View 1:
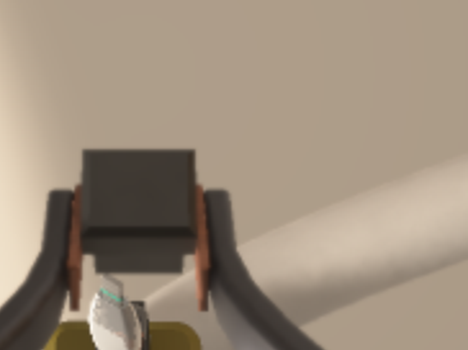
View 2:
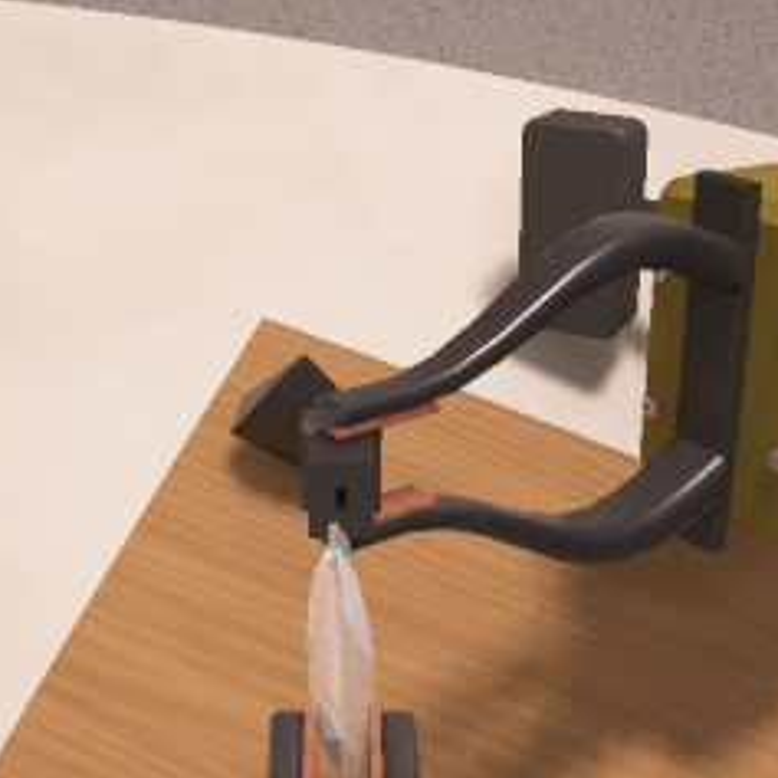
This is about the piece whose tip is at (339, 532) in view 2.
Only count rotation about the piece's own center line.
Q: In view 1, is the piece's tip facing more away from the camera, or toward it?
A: Toward

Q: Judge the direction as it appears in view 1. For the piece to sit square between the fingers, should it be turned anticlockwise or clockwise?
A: Anticlockwise

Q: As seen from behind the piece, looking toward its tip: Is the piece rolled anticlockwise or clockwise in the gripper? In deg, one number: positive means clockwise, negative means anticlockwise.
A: -32

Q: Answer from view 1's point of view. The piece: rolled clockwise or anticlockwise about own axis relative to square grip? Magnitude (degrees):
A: Clockwise, 32°
